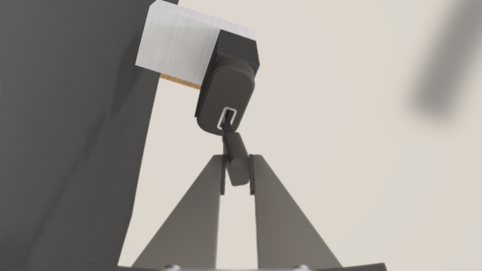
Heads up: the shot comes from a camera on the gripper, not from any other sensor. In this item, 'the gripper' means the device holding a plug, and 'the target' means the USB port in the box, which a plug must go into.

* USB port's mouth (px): (226, 119)
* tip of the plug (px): (226, 131)
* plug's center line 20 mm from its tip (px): (235, 156)
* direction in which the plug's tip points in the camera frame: [-0.23, -0.53, 0.82]
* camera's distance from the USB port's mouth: 18.7 cm
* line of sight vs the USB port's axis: 31°
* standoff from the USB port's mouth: 12.4 mm
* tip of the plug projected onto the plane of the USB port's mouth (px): (226, 119)
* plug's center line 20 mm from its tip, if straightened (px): (224, 154)
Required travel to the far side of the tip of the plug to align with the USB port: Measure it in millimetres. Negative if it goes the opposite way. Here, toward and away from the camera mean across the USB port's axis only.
0.0
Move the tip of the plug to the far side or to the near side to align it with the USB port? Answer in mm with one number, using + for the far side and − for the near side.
0.0
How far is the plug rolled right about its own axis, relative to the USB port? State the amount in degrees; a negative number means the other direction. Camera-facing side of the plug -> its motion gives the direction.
-20
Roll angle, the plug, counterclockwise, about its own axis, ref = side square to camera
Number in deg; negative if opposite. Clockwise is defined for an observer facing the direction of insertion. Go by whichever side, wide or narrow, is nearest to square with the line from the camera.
-14
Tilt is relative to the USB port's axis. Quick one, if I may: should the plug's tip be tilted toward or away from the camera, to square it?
Away
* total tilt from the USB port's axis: 15°
